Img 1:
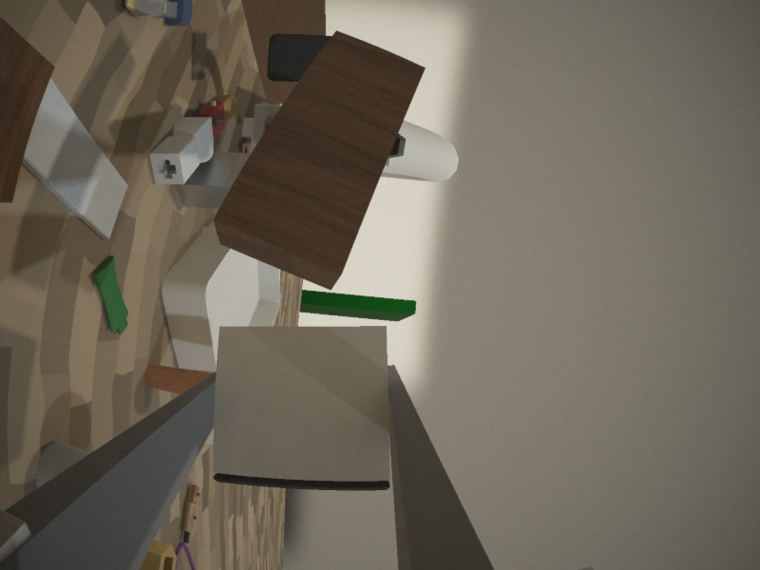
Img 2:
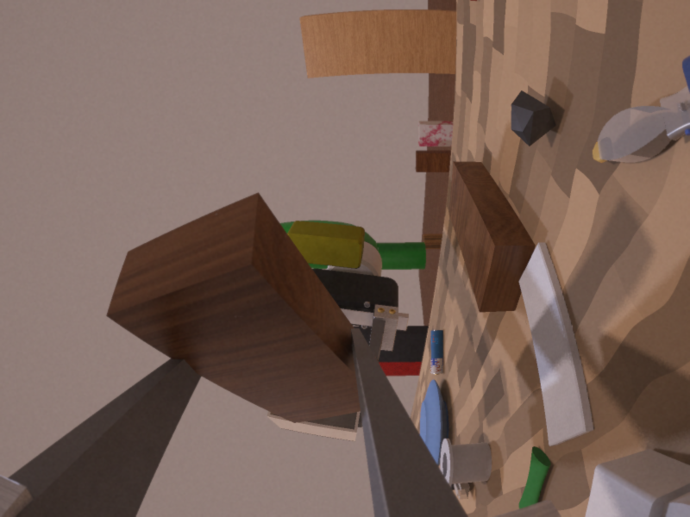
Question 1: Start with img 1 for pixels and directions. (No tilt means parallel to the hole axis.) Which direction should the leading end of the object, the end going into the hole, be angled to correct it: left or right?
right

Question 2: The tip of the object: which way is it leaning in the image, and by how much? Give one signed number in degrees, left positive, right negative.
19°

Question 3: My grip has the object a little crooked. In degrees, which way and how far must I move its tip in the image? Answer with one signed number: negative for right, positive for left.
-19°

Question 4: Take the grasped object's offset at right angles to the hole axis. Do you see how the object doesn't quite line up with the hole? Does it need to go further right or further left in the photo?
It needs to go further right.

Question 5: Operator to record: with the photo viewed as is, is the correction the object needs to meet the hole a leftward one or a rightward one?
Rightward

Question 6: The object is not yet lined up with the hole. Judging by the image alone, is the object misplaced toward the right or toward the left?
Toward the left
